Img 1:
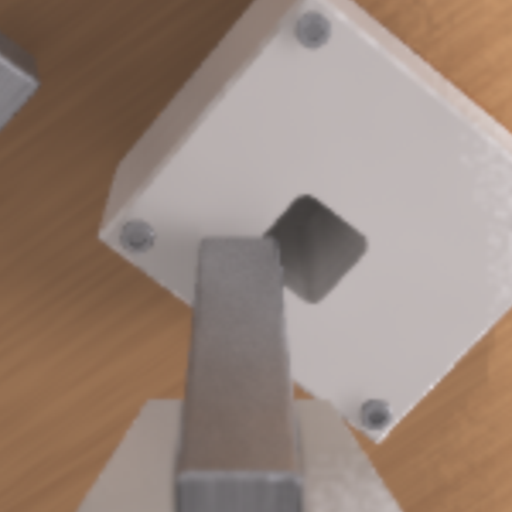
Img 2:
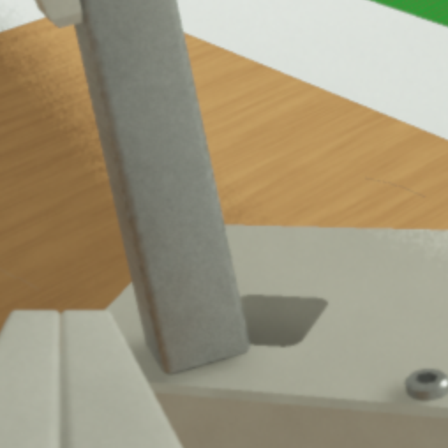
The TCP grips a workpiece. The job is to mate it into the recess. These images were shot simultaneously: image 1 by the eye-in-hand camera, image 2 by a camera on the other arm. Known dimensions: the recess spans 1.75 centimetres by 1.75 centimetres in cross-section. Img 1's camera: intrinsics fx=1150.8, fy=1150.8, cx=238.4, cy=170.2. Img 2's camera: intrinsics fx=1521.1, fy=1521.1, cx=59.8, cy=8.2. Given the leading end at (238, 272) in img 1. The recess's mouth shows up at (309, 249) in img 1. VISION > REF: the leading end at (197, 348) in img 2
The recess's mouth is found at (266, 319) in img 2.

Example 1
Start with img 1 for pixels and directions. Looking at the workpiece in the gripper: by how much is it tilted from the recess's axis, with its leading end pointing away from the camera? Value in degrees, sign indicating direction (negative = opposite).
3

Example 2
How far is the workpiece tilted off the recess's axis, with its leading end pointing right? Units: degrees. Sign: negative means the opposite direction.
0

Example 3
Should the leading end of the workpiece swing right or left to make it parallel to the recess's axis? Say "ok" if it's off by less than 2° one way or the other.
ok

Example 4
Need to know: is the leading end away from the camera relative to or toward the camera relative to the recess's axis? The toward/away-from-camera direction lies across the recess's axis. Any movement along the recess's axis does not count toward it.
away

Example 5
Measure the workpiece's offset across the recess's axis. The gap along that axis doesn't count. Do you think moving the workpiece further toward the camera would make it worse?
No
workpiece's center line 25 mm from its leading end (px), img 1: (238, 325)
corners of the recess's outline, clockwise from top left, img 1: (304, 188), (374, 243), (314, 309), (244, 256)
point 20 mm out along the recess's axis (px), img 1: (317, 293)
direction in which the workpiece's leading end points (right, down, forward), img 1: [0.00, -0.27, 0.96]
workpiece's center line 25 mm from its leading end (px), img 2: (166, 207)
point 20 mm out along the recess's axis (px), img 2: (246, 210)
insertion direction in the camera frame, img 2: [0.20, 0.95, 0.23]
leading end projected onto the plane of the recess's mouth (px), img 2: (198, 351)
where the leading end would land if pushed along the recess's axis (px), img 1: (238, 271)
